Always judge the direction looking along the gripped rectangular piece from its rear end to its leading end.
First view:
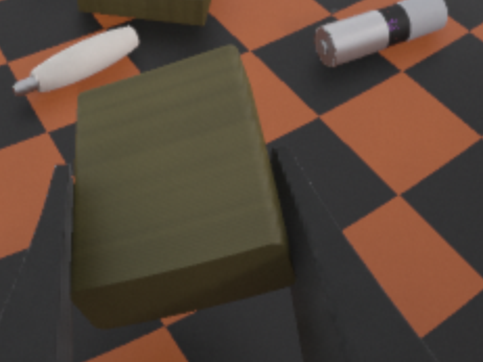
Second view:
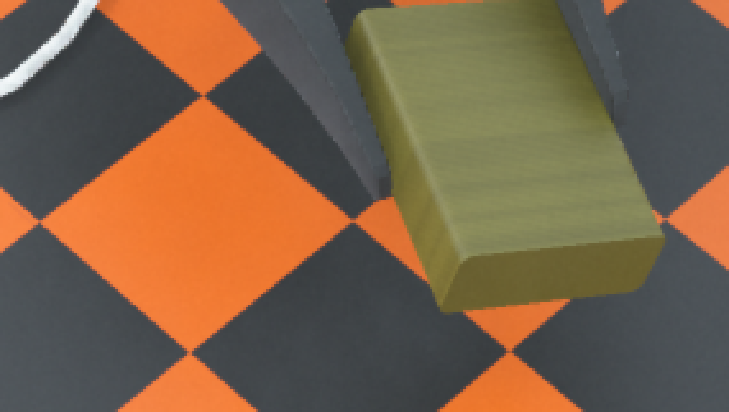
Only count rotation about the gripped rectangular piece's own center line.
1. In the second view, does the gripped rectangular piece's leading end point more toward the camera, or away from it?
Toward

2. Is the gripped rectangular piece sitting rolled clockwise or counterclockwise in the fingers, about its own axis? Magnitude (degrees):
Counterclockwise, 18°
